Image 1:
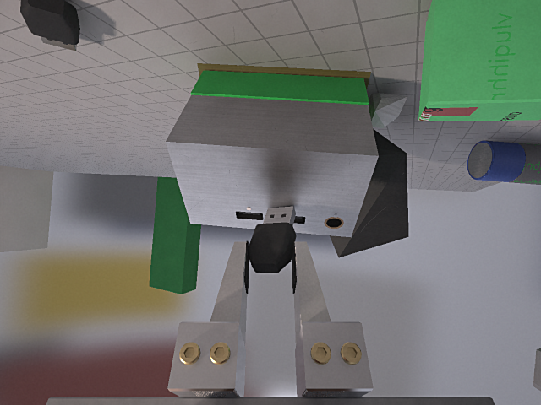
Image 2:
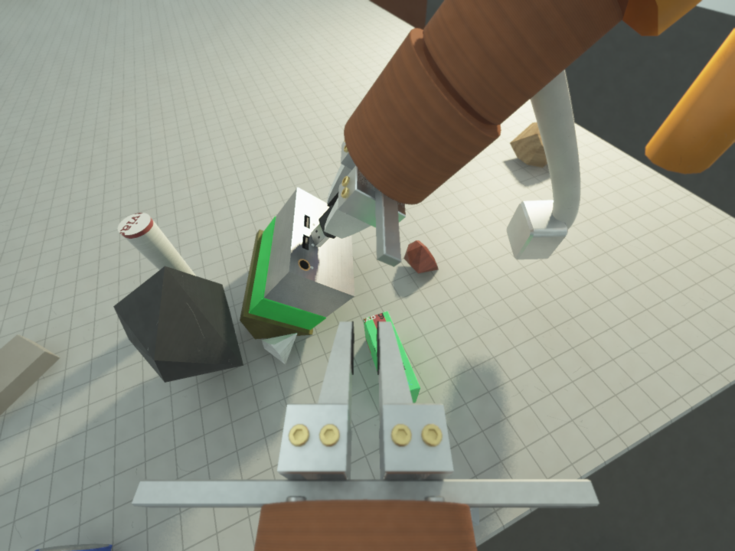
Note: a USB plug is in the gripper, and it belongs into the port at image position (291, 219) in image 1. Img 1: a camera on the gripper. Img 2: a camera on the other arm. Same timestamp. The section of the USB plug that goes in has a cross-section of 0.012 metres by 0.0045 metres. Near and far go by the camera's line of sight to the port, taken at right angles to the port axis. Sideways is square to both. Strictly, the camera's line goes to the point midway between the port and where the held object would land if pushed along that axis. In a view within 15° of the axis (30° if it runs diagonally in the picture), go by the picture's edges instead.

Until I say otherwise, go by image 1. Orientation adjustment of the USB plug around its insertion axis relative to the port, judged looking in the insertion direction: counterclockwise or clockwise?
clockwise
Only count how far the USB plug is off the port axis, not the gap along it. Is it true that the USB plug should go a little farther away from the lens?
Yes
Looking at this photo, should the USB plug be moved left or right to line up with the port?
It should be moved right.
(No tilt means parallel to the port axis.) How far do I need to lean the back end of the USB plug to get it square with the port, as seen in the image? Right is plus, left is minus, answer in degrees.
7°
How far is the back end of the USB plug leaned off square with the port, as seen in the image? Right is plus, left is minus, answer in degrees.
-7°
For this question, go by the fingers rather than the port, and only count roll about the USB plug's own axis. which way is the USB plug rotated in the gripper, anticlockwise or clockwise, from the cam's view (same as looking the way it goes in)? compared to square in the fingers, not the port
anticlockwise
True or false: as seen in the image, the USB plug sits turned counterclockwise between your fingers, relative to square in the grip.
True
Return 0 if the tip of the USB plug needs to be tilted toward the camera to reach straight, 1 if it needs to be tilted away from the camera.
0
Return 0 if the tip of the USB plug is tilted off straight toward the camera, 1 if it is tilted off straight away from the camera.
1
